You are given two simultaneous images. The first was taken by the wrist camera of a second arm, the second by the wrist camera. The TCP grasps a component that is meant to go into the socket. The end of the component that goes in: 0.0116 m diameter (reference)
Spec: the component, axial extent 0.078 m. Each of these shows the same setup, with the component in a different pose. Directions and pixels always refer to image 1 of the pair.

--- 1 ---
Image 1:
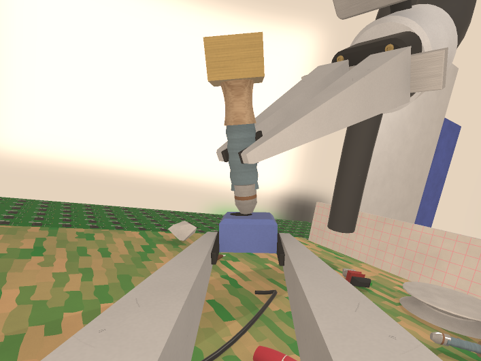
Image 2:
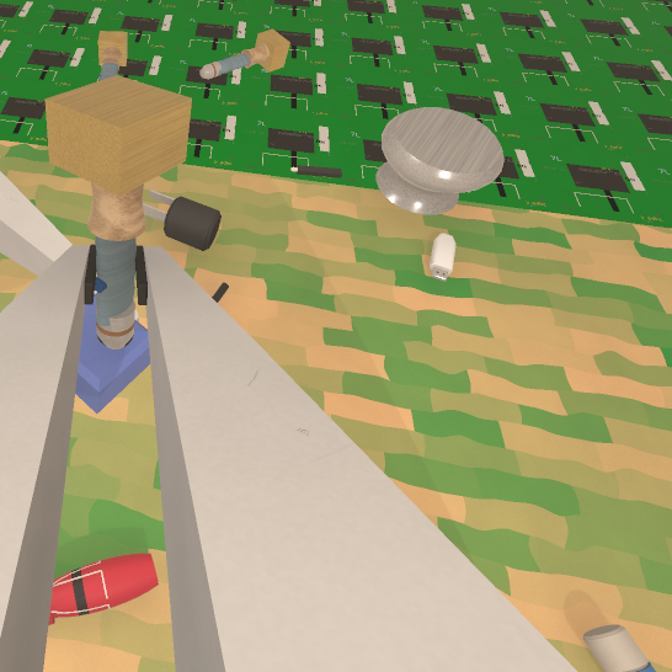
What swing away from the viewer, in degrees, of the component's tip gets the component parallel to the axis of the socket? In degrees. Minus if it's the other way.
-9
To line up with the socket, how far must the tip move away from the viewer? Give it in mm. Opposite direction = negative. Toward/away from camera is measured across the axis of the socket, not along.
-3
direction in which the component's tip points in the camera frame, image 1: [0.07, 0.93, 0.36]

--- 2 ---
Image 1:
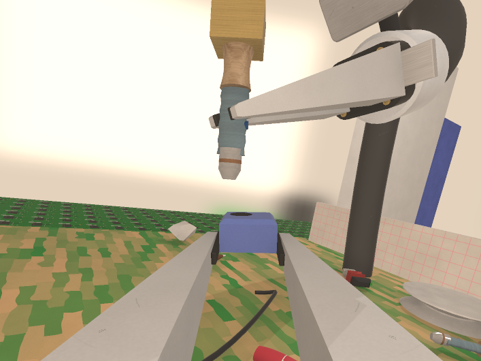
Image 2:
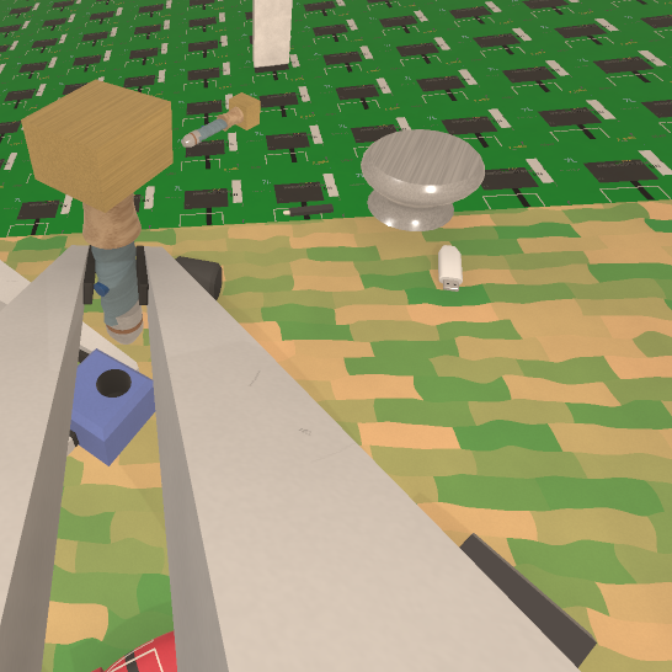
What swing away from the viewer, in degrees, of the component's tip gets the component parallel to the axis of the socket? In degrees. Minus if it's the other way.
3
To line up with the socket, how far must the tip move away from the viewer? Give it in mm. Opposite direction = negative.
-2
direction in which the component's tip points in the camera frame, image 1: [-0.08, 0.98, 0.16]
